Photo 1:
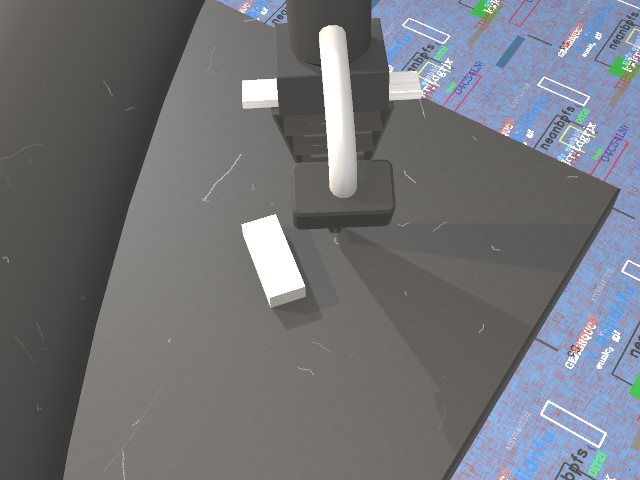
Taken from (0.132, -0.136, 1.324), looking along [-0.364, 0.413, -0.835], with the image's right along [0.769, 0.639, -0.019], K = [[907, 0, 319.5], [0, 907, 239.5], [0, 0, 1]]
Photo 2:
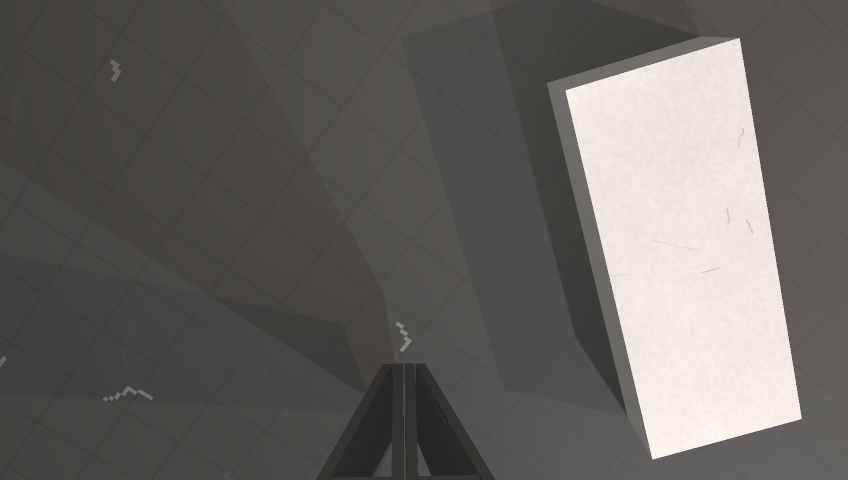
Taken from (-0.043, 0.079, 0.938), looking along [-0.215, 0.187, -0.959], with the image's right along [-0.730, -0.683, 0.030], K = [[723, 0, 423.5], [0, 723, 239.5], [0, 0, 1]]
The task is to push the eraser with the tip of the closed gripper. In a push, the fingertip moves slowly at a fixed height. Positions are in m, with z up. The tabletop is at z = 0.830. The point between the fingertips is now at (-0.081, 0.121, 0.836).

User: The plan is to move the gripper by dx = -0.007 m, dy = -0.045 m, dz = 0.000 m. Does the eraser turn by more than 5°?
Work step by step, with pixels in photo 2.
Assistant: The push goes from (404, 401) to (646, 229).
In photo 2, it goes mostly right.
The center of mass is at (675, 253).
The push's line passes above the center of mass.
Pushing right, above the center of mass, turns it clockwise.
Answer: Yes

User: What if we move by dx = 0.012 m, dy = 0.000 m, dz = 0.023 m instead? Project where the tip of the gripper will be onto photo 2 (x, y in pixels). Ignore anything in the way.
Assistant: (330, 435)
